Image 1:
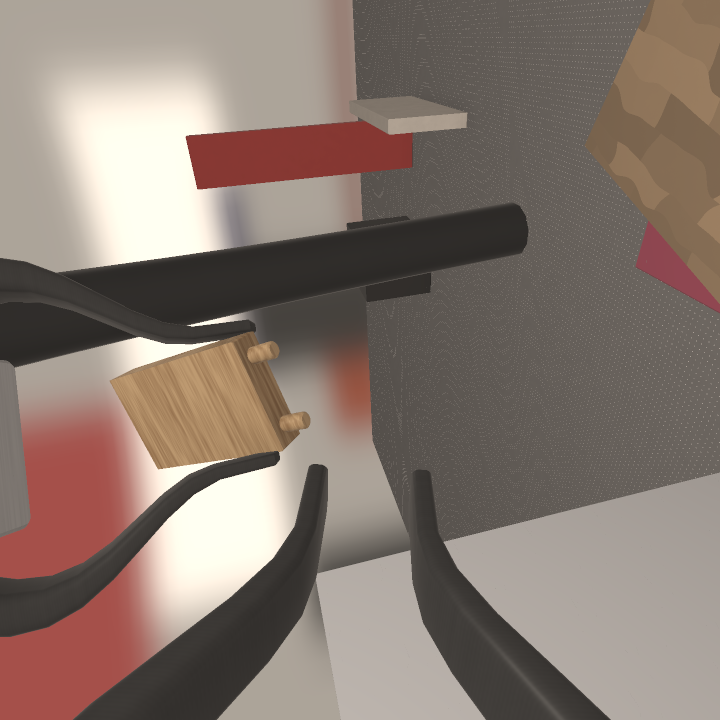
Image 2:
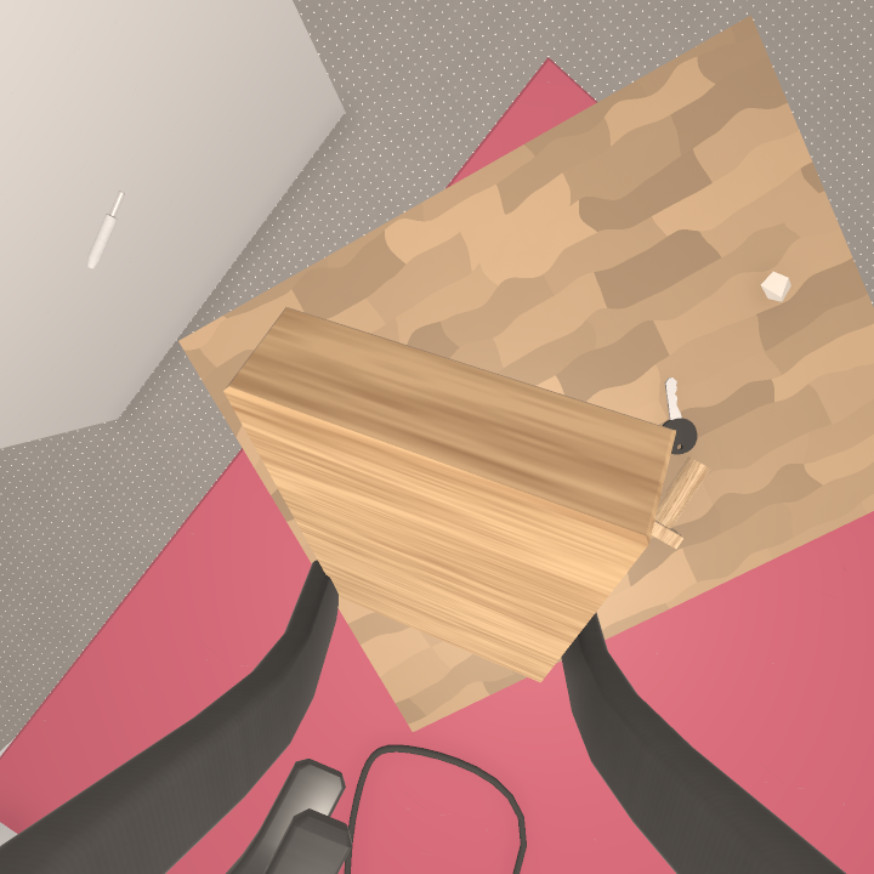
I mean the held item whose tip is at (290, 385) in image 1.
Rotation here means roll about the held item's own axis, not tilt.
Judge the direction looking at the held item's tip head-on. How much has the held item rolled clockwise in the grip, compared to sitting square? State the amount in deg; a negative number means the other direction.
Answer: -19

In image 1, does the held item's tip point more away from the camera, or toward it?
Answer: Toward

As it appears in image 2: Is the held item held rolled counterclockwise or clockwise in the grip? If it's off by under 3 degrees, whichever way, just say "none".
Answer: Clockwise

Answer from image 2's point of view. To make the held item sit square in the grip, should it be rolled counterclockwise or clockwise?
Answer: Counterclockwise
